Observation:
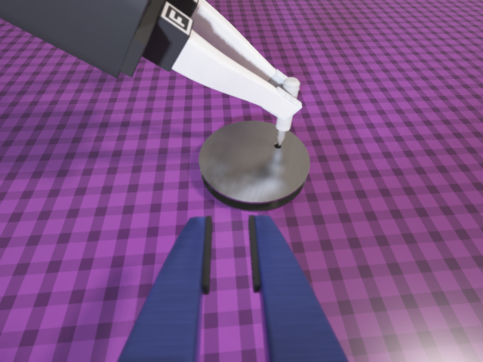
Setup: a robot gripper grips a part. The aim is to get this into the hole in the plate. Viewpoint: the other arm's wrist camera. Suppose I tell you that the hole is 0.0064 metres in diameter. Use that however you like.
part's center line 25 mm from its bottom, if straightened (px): (283, 123)
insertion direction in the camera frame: [-0.02, 0.62, 0.79]
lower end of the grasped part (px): (279, 145)
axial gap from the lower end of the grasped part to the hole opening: 1.4 mm
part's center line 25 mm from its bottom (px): (284, 121)
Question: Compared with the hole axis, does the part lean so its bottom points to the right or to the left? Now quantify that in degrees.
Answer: 1 deg left
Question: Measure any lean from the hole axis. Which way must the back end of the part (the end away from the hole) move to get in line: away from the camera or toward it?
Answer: Toward it
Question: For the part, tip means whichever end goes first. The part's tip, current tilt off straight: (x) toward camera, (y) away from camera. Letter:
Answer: x
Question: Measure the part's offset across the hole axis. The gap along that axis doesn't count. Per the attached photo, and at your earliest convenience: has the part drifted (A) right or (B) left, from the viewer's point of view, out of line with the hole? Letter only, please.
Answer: A
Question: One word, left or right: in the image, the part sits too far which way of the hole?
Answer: right
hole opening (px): (277, 145)
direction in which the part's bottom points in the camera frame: [-0.05, 0.69, 0.72]
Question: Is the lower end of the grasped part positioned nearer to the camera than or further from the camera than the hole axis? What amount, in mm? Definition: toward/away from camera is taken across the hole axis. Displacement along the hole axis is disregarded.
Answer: 1.0 mm nearer
